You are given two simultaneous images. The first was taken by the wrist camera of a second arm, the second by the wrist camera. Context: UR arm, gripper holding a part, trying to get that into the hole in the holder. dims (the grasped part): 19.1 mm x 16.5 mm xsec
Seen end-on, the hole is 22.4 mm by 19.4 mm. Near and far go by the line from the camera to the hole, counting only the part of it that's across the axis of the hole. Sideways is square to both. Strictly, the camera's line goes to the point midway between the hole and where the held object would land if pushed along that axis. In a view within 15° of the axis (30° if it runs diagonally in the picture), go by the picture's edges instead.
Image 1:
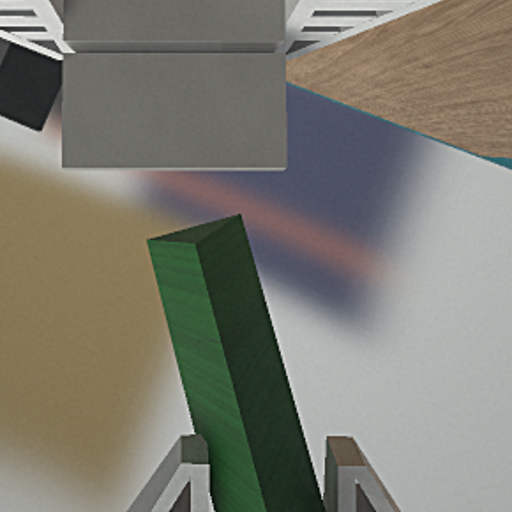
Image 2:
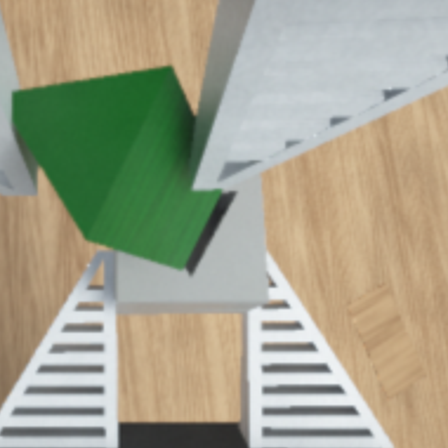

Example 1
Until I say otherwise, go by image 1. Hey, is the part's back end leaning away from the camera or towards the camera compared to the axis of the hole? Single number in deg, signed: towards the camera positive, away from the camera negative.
6
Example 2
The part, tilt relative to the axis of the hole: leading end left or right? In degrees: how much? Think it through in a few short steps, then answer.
Leading end at (193, 231)
30 mm back along its center line: (240, 407)
If it were straight, that would be at (194, 402)
The difference has a component of 45.3 px right
At about 5.72 px/mm, that's 45.3 / 5.72 = 7.9 mm
Its back end leans asin(7.9 / 30) = 15° that way, so its leading end points left
=> 15 degrees left
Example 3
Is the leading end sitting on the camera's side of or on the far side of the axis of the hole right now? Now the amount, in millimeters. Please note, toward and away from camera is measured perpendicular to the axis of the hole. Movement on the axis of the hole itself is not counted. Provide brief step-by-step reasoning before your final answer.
Image 1: leading end at (193, 231), hole at (174, 156)
Image 2: leading end at (179, 215), hole at (188, 220)
Let g be the gap along the axis, d the offset away from image 1's camera, and s the offset to the right in image 1
s ≈ 3.6 mm
In image 1 it looks 13.4 mm out along the axis: 0.99 g - 0.11 d = 13.4
In image 2 it looks 0.0 mm out along the axis: 0.27 g + 0.85 d - 0.44 s = 0.0
Solving: g = 13.3 mm, d = -2.4 mm
=> 2.4 mm to the camera's side
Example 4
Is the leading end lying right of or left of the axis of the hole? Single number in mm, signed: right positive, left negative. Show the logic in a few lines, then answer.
Leading end at (193, 231), hole at (174, 156)
Gap along the axis ≈ 13.2 mm
Pushed straight in, it lands at (193, 158)
Its miss has a component of 19.4 px right
Scale that way ≈ 5.37 px/mm
Offset = 19.4 / 5.37 = 3.6 mm
=> 3.6
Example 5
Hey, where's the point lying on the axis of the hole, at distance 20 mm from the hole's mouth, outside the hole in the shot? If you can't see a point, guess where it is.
(174, 264)
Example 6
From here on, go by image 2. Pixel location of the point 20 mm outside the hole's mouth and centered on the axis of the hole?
(201, 193)
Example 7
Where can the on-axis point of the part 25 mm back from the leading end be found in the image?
(153, 193)
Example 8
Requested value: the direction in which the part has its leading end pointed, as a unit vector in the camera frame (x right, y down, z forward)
[0.30, 0.11, 0.95]
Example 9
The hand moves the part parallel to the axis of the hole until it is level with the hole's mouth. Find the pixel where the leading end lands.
(173, 231)
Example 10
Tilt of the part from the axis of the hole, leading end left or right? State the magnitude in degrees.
11 degrees right
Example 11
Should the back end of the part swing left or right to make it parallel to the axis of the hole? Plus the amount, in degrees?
11 degrees right
